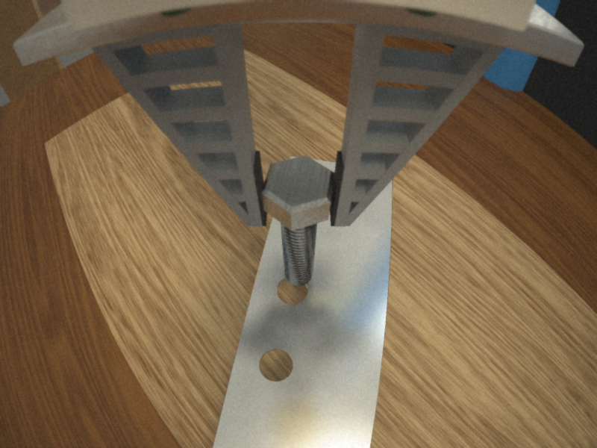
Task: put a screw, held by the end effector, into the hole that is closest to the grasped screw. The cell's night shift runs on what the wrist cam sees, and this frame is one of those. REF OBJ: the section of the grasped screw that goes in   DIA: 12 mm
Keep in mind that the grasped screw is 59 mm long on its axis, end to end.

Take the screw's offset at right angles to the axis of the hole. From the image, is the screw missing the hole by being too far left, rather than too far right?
No

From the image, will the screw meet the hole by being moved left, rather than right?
Yes

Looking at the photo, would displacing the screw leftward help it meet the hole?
Yes

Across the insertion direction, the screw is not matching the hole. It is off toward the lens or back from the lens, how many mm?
Back from the lens, 6.6 mm.

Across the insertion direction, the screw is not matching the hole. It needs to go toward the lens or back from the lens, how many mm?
Toward the lens, 6.6 mm.

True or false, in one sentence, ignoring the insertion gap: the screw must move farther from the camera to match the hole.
False, it must not move farther from the camera.
